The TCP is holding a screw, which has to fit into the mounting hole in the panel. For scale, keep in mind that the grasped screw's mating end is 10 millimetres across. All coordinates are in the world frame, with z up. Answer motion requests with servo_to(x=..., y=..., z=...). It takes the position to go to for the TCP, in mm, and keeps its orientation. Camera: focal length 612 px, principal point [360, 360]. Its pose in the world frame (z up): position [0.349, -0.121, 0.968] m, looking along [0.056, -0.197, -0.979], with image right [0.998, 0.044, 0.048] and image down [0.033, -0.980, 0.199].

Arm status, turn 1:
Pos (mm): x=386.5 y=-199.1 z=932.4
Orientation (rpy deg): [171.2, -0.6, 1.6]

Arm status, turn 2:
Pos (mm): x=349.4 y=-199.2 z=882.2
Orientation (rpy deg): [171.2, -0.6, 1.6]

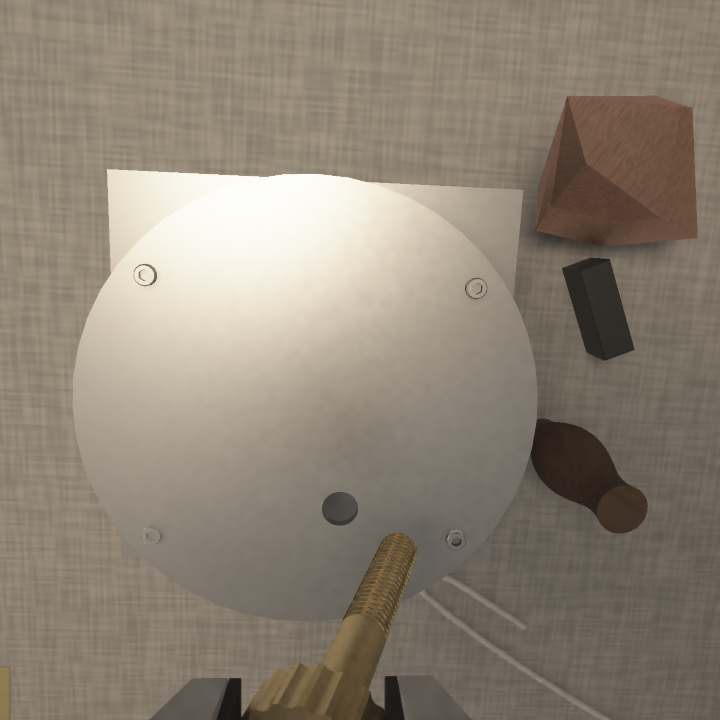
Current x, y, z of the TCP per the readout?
x=349.4 y=-199.2 z=882.2
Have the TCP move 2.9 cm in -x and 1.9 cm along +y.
servo_to(x=320.4, y=-180.2, z=882.2)
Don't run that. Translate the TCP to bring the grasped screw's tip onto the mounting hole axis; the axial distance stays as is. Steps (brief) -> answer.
Now at x=349.4 y=-199.2 z=882.2
Move by x=-14.3 y=-5.5 z=0.0
x: 349.4 - 14.3 = 335.1
y: -199.2 - 5.5 = -204.7
z: 882.2 + 0.0 = 882.2
Answer: servo_to(x=335.1, y=-204.7, z=882.2)
